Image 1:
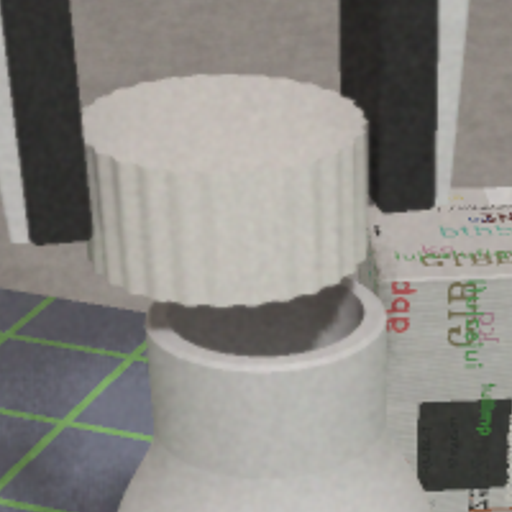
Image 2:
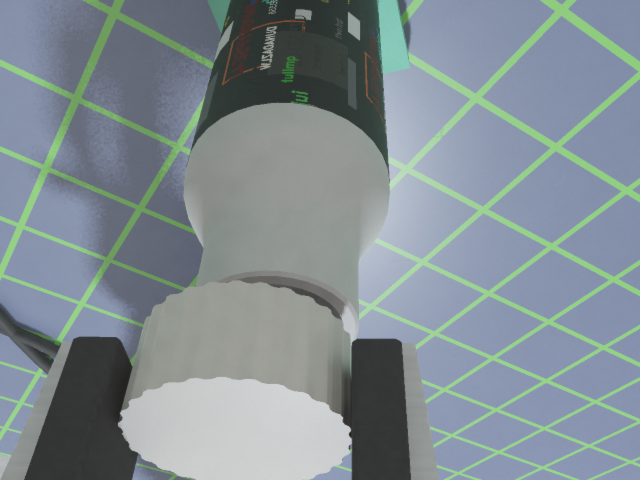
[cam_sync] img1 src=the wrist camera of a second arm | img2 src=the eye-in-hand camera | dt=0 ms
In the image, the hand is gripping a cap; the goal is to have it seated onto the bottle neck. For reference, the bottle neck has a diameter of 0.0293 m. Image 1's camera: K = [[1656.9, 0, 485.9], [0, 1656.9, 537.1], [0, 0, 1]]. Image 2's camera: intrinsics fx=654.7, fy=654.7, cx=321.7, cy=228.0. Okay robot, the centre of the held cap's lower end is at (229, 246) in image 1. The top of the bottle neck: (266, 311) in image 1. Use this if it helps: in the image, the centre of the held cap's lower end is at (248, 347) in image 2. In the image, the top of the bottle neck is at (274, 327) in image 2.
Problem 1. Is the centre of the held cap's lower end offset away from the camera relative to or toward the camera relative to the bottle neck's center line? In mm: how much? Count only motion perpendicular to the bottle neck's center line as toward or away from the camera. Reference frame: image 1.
away, 3.8 mm
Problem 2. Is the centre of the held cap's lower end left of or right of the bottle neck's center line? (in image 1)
left
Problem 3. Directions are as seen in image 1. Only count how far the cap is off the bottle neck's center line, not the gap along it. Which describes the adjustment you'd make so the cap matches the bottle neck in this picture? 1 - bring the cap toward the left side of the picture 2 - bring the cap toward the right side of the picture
2
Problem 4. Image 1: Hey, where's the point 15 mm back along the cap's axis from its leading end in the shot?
(222, 127)
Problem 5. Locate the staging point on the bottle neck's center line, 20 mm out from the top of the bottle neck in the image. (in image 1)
(259, 154)
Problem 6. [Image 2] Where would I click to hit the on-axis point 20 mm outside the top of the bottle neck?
(264, 435)
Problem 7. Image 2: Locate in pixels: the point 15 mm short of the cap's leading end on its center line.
(237, 433)
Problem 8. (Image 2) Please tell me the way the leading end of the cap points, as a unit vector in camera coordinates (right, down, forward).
[0.03, -0.72, 0.70]
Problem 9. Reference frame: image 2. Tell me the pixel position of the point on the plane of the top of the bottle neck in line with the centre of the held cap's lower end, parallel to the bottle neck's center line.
(252, 312)
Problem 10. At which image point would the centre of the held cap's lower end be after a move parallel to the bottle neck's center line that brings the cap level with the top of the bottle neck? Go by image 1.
(231, 298)
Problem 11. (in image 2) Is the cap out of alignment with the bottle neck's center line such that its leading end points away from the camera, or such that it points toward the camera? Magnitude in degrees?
0.0°
